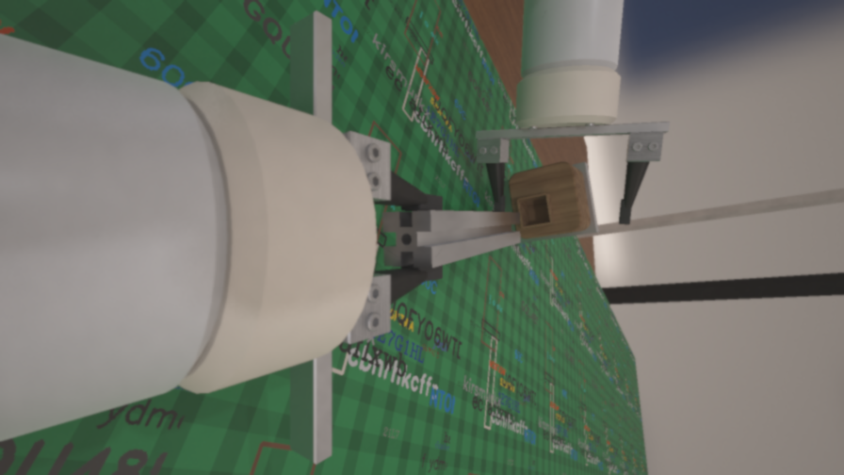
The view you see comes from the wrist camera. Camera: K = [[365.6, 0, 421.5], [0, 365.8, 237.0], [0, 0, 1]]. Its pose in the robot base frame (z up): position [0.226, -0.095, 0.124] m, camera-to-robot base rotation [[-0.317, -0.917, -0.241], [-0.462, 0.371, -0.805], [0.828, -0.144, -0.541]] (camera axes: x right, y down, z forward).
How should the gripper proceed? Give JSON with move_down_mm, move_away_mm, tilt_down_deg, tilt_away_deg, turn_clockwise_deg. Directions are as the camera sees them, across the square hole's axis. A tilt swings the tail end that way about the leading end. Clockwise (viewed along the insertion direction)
{"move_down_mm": -12.2, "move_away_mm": -8.3, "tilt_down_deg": -1, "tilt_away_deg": 5, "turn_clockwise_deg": -8}

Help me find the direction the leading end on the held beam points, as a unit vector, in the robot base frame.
[-0.31, -0.95, -0.08]

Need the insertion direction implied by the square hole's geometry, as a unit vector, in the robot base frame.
[-0.34, -0.94, 0.00]

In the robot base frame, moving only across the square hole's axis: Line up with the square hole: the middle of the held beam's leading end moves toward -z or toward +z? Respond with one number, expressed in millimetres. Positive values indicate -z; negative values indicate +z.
-10

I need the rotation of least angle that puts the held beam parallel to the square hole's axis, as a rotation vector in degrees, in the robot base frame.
[-4, 2, -2]
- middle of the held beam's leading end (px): (505, 227)
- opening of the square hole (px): (534, 211)
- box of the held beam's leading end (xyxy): [490, 212, 520, 242]
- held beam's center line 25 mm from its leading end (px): (494, 229)
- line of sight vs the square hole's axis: 15.9 degrees
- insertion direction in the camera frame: [0.54, -0.04, 0.84]
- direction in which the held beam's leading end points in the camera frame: [0.47, -0.05, 0.88]

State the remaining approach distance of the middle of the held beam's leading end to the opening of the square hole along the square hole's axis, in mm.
Hard to tell from this far: about 13 to 43 mm. A closer look would settle it.
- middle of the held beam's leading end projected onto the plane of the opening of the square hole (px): (522, 227)
